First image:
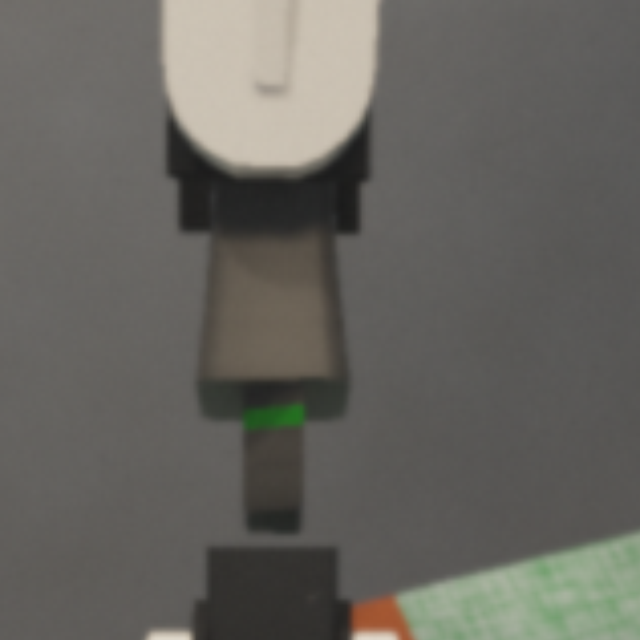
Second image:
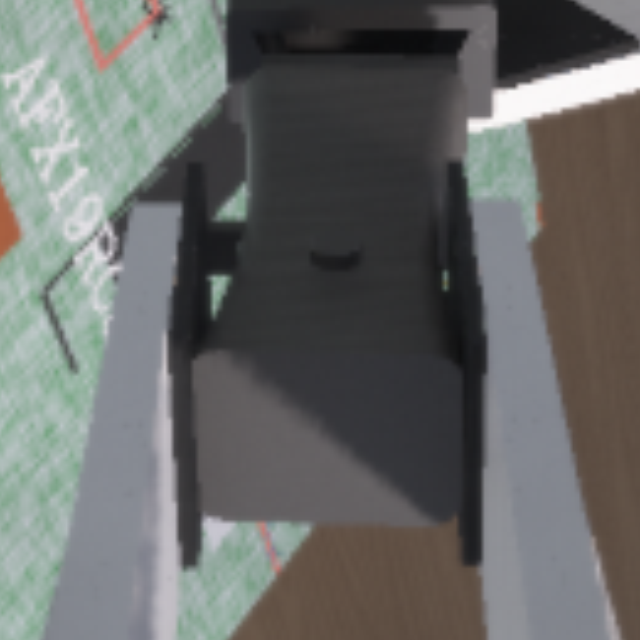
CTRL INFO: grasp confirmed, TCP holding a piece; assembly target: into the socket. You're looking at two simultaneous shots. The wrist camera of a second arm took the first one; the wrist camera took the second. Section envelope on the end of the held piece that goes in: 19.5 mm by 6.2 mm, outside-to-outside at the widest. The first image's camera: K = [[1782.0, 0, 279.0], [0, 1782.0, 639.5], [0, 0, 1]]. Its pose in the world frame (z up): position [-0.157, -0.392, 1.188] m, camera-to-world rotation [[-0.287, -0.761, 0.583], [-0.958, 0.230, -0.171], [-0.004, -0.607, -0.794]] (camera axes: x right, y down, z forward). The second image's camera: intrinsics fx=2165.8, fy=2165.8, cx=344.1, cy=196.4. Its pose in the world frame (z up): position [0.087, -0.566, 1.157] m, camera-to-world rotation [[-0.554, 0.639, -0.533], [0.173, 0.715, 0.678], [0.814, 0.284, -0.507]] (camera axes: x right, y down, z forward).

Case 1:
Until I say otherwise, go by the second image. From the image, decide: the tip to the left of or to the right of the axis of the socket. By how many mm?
0.0 mm
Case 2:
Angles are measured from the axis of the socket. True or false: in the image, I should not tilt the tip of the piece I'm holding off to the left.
False
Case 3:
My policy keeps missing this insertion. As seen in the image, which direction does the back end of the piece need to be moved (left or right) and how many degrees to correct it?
Right, 3.6 degrees
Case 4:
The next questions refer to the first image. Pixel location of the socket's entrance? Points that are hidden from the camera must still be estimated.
(273, 555)
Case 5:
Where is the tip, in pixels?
(273, 522)
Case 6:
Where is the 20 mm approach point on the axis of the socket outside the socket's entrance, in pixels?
(273, 368)
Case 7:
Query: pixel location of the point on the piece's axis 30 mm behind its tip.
(273, 246)
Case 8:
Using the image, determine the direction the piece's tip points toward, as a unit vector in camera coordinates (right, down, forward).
[0.00, 1.00, -0.09]
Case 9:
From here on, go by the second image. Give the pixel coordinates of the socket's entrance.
(361, 65)
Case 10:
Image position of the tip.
(361, 81)
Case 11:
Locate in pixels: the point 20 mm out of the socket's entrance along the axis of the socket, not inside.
(365, 160)
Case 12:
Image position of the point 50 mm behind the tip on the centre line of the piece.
(333, 360)
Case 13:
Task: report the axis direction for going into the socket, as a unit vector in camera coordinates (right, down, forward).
[-0.01, -0.49, 0.87]
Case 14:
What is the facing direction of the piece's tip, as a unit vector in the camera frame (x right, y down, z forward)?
[0.05, -0.50, 0.87]
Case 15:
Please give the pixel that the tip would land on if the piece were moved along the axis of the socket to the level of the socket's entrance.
(361, 65)
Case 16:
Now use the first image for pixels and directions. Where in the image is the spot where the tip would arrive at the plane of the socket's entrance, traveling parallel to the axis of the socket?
(273, 555)
